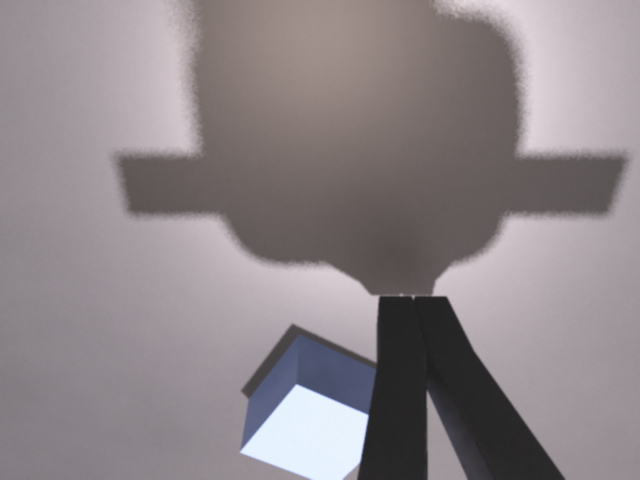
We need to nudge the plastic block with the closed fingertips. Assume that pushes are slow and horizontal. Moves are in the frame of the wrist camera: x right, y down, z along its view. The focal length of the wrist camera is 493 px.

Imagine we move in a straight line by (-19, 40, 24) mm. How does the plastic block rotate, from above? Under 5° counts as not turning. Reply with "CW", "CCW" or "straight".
CW
